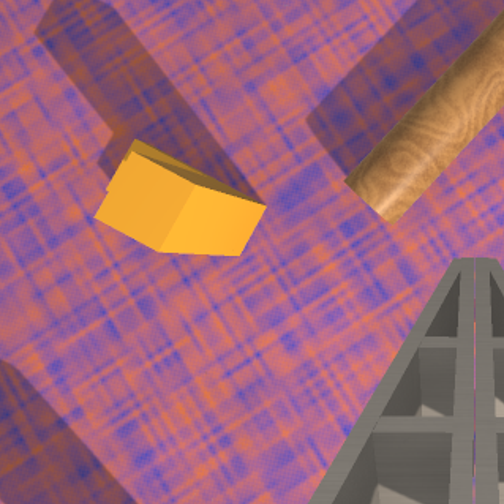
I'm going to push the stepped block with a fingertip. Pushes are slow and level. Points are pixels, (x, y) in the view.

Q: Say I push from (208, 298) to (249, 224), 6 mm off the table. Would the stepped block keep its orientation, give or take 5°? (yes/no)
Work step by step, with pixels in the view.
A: In the view, it goes mostly up.
The center of mass is at (186, 205). Projected to the push's height, it's at (212, 211).
The push's line passes right of the center of mass.
Pushing up, right of the center of mass, turns it counterclockwise.
Answer: no
